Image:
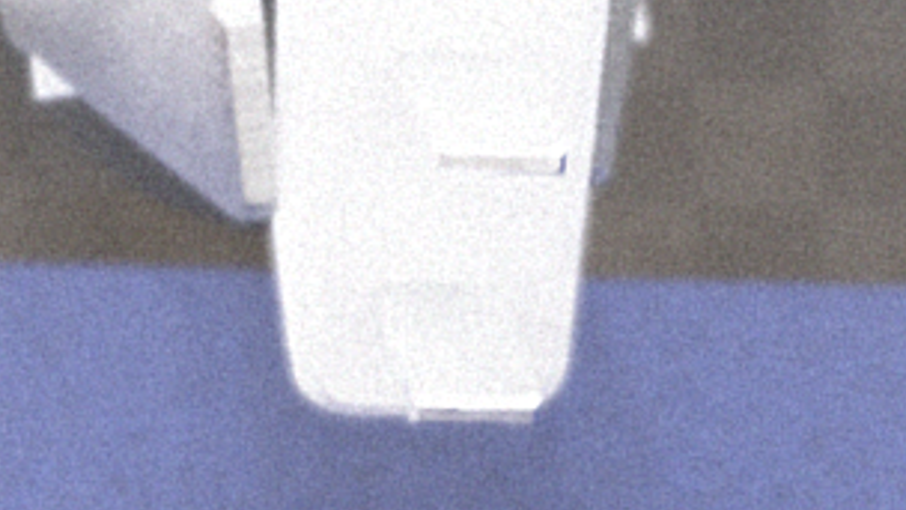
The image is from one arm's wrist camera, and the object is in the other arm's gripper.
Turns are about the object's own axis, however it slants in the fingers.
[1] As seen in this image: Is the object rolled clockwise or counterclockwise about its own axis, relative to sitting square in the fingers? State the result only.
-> clockwise
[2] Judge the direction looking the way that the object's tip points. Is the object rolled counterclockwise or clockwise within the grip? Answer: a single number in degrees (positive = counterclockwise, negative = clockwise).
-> 8
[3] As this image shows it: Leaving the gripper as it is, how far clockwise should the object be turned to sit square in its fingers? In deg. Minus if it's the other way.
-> -8
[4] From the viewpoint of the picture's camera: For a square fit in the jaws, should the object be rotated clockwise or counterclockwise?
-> counterclockwise
